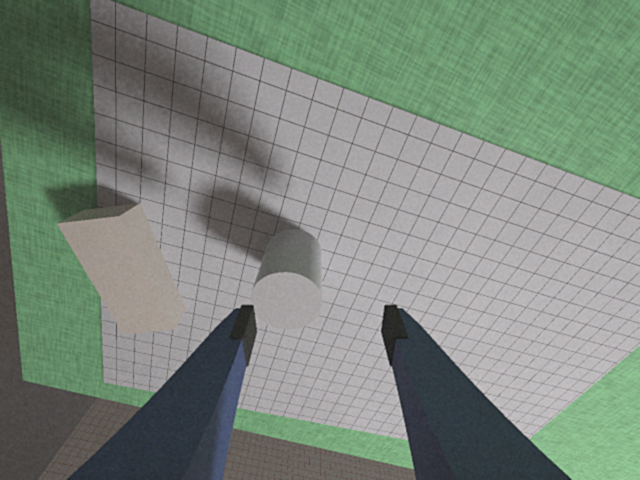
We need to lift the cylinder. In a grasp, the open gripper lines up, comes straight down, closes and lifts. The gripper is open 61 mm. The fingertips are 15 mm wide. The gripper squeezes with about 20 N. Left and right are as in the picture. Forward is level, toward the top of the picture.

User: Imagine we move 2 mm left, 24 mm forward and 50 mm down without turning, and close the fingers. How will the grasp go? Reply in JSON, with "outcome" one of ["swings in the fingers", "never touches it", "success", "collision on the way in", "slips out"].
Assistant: {"outcome": "never touches it"}
